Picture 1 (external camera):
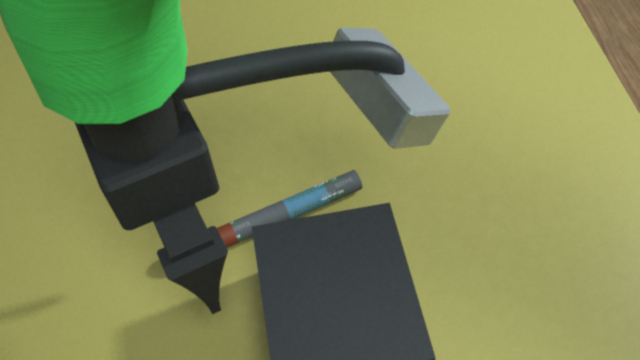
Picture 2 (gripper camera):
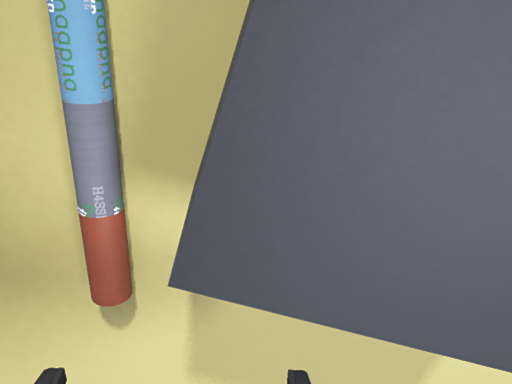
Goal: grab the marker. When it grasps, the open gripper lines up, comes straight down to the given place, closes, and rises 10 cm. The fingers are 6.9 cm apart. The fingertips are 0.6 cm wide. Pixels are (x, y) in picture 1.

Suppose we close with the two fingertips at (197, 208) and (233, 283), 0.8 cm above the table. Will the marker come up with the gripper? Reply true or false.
true
